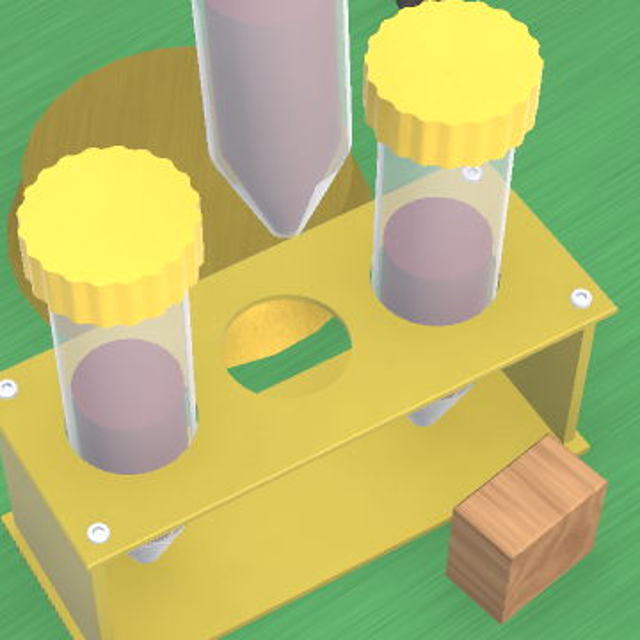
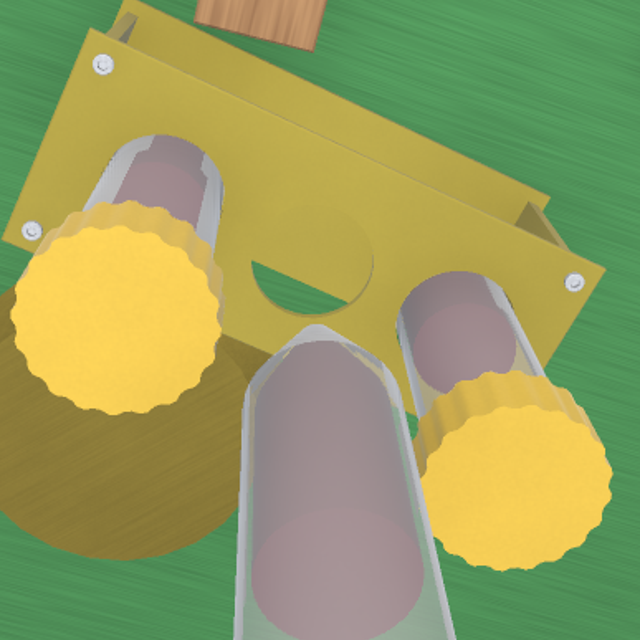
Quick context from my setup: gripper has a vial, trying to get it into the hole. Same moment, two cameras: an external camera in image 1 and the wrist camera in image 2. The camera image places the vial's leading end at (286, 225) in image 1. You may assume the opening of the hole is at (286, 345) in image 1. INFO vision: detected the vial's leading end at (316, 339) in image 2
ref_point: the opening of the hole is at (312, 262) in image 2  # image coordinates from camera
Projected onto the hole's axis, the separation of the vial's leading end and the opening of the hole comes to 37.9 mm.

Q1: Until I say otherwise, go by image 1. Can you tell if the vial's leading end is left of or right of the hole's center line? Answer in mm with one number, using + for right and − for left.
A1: 0
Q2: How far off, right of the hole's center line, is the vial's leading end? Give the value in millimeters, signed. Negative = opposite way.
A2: 0
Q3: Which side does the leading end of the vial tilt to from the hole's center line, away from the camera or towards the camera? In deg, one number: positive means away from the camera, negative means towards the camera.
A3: -0.7
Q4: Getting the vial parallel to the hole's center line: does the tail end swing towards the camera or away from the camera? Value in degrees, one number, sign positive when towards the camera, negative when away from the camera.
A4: 0.7
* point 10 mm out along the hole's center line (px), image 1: (285, 316)
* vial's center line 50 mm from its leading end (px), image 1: (272, 35)
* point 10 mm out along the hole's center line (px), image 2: (313, 280)
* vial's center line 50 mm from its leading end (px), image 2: (331, 512)
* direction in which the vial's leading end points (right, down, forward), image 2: [-0.04, -0.37, 0.93]
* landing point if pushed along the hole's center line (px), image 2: (310, 262)
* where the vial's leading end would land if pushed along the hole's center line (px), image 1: (286, 344)
